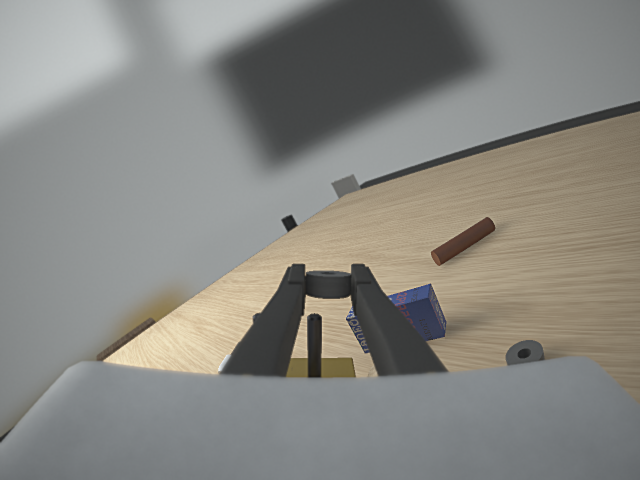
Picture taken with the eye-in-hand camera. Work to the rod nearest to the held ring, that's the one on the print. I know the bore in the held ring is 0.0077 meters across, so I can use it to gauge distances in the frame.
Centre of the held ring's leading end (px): (327, 294)
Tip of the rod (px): (314, 315)
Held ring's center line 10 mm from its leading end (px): (328, 273)
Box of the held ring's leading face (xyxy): [305, 290, 350, 299]
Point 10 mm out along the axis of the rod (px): (314, 295)
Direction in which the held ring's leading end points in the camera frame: [-0.03, 1.00, 0.06]
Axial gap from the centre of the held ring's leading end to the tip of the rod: 8.9 mm
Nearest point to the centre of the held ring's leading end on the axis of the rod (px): (314, 297)
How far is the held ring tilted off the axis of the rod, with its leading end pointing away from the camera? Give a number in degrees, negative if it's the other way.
-11
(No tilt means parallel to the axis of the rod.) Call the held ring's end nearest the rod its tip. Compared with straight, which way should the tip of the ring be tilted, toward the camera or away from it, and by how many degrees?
Away from the camera, 11°
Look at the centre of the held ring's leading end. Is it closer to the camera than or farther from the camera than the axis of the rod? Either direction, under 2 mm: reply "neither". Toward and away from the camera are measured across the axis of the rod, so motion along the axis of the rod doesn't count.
Farther
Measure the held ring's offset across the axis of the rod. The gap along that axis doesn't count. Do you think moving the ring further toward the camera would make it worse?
No
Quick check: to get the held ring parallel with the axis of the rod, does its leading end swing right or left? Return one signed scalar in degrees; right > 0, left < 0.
1
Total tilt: 11 degrees
